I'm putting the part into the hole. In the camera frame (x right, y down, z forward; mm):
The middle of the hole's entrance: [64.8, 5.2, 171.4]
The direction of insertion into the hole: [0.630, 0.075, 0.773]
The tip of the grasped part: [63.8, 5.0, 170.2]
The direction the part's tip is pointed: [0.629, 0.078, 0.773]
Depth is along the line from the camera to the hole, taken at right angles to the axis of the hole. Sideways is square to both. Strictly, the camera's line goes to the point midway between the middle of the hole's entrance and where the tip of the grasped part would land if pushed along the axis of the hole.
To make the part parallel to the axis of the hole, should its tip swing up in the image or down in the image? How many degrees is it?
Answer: 0 deg

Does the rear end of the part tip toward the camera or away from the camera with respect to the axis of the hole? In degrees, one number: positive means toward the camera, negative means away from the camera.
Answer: 0

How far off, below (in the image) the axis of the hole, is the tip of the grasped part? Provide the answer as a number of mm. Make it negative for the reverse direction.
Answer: -0.1

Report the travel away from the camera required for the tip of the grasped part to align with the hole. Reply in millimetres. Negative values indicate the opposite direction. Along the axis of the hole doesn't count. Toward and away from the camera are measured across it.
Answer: 0.0
